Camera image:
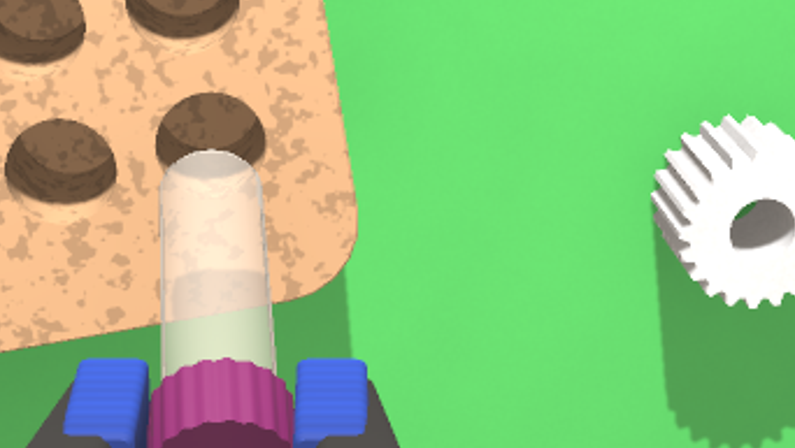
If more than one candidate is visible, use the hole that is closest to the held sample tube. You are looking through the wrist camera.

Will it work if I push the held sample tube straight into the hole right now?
Not yet. Swing the held sample tube's tail end 21° towards the camera, pivoting on its leading end. Shift the held sample tube 2.7 mm towards the camera. Then slide it straight in.
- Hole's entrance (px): (210, 145)
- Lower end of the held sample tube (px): (210, 185)
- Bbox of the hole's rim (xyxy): [155, 92, 266, 197]
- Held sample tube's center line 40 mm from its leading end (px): (222, 436)
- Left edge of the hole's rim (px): (155, 147)
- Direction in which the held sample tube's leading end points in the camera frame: [-0.08, -0.67, 0.74]
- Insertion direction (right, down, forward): [-0.08, -0.35, 0.93]
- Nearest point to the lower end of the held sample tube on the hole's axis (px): (211, 164)
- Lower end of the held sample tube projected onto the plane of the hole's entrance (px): (209, 165)
